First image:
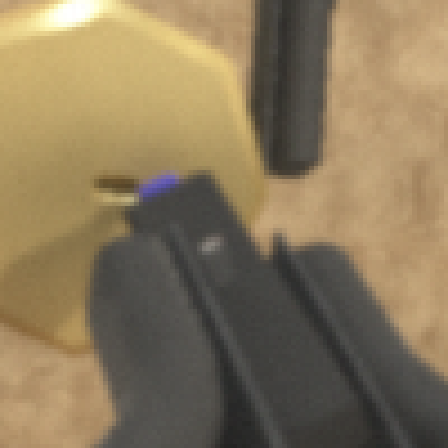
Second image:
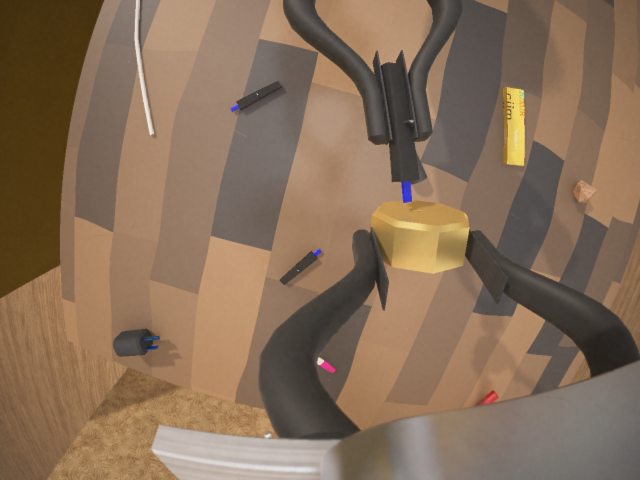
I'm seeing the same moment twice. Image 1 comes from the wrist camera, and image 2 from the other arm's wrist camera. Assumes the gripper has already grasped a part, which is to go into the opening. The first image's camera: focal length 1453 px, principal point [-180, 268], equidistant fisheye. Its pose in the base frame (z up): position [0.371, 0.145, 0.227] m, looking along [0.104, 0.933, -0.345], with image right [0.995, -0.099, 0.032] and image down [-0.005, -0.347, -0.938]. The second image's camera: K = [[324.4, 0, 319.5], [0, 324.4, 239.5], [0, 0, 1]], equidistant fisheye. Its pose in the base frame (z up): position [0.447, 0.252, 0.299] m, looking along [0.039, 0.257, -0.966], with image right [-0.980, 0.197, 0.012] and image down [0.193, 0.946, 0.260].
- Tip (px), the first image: [156, 186]
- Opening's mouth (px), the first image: [117, 187]
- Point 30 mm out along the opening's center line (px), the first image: [156, 257]
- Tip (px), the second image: [407, 202]
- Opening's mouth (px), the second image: [415, 210]
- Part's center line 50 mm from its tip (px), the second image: [391, 65]
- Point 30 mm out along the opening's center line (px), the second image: [420, 128]
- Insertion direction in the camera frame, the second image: [0.00, 0.93, 0.36]
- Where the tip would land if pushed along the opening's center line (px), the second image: [406, 211]
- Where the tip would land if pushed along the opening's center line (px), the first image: [152, 179]

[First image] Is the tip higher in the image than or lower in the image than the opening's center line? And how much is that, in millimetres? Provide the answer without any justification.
Higher, 0.8 mm

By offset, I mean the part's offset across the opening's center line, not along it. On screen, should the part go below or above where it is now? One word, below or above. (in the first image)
below

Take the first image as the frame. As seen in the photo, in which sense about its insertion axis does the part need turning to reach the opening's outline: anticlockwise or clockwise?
clockwise

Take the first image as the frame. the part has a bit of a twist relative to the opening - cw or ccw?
ccw

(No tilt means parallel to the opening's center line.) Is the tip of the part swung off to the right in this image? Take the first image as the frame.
No.

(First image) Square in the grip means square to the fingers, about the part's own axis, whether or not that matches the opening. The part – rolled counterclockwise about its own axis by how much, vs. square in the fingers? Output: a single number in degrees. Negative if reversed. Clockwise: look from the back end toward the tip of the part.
29

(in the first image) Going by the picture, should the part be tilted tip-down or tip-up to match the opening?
tip-down

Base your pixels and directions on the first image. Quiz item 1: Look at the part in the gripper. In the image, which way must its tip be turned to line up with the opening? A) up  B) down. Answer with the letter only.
B

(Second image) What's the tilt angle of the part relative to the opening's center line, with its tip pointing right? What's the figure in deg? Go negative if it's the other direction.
9

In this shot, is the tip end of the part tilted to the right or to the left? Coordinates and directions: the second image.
It's tilted to the right.
